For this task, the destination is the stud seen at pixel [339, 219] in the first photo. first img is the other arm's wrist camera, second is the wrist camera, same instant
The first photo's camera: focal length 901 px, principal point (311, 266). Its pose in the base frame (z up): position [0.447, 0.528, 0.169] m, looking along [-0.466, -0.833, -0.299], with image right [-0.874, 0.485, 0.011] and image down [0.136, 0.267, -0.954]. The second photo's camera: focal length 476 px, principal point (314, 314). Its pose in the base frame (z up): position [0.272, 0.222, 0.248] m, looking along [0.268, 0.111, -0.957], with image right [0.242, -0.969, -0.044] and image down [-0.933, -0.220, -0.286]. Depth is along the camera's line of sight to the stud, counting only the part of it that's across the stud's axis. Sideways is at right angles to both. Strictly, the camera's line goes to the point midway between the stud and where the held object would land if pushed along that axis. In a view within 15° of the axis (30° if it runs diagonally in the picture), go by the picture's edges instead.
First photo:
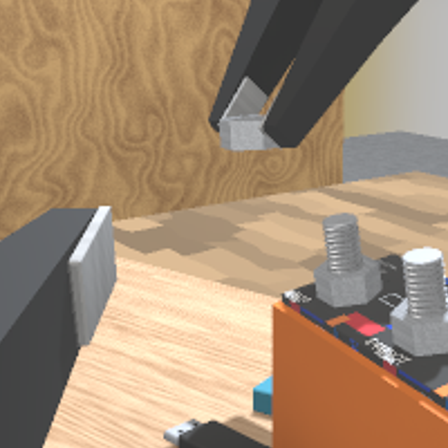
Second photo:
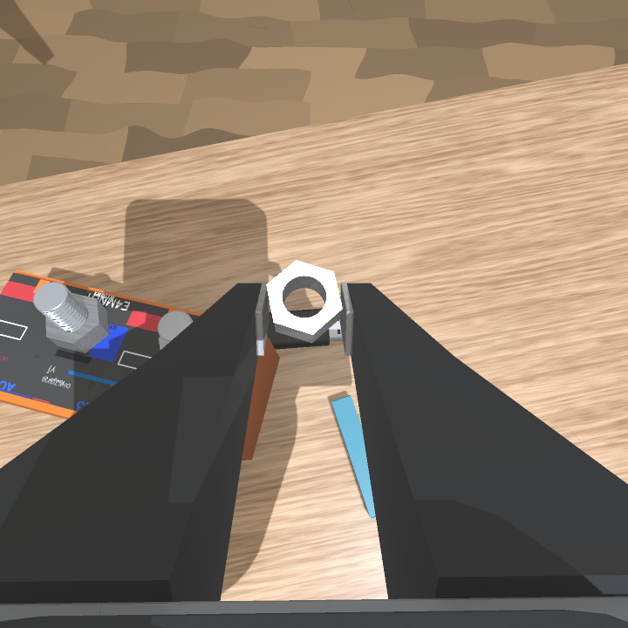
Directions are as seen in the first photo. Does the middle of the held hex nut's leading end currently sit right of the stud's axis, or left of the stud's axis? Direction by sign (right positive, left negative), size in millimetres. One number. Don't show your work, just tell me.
-25.7

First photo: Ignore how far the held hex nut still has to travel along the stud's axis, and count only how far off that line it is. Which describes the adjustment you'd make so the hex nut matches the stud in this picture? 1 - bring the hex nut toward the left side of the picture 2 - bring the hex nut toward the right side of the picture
2

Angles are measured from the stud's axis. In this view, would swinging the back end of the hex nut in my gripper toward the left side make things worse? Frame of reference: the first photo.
No

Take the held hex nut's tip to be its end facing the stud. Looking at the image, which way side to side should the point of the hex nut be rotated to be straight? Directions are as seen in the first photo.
Right

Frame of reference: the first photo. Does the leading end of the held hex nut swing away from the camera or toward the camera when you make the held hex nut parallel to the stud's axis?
Away

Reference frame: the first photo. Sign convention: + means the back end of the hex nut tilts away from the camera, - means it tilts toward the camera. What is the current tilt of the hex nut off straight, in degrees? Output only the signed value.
+7

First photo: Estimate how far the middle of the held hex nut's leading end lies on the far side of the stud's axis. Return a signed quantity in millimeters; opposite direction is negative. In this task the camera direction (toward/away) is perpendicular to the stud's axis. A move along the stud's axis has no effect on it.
35.7

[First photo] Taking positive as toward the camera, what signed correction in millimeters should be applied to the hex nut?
+35.7 mm
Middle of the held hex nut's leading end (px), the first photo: (251, 147)
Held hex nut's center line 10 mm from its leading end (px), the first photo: (250, 118)
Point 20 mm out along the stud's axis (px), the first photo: (331, 160)
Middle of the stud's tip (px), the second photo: (174, 325)
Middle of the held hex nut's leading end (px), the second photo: (304, 307)
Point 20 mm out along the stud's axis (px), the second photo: (156, 296)
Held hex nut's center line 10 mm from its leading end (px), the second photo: (304, 296)
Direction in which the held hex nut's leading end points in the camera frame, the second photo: [-0.02, 0.29, 0.96]
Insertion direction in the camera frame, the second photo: [0.00, 0.45, 0.90]
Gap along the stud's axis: 19.3 mm
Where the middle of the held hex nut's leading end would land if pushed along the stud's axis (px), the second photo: (305, 334)
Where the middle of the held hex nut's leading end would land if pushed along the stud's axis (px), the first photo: (260, 198)
